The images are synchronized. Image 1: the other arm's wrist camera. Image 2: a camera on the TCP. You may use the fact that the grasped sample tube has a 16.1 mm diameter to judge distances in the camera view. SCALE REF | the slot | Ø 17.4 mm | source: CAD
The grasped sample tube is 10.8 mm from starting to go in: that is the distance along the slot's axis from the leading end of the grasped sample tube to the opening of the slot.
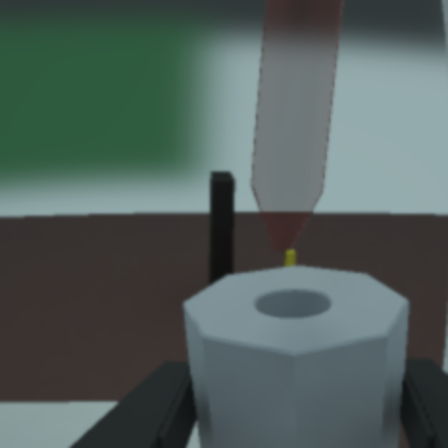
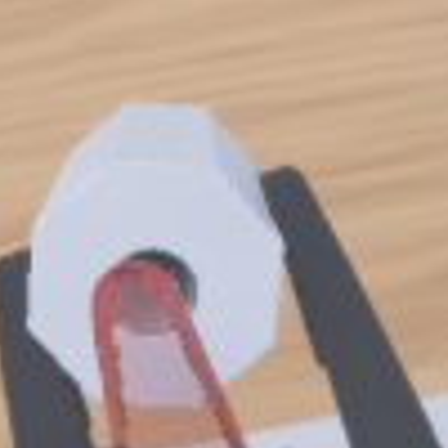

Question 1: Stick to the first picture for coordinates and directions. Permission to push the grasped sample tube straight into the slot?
No. Tilt the grasped sample tube's tail end 6 degrees to the left and 2 degrees further from the camera, pivoting on its tip. Shift the grasped sample tube 2 mm to the right and 6 mm nearer to the camera. Then slide it straight in.
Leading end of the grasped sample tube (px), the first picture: (281, 249)
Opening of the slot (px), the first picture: (293, 302)
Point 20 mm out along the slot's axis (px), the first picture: (291, 215)
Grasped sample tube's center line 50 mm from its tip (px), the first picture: (302, 27)
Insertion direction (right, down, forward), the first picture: [0.00, 0.94, 0.33]
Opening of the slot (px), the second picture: (153, 293)
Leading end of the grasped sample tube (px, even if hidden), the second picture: (129, 284)
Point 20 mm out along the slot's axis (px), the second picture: (151, 323)
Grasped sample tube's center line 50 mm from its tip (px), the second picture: (154, 371)
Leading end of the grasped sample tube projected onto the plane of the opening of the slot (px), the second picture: (131, 269)
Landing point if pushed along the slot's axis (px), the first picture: (282, 293)
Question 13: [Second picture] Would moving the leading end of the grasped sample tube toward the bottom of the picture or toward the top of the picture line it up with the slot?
Down
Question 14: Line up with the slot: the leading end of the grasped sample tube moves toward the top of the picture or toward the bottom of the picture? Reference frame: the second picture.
Down
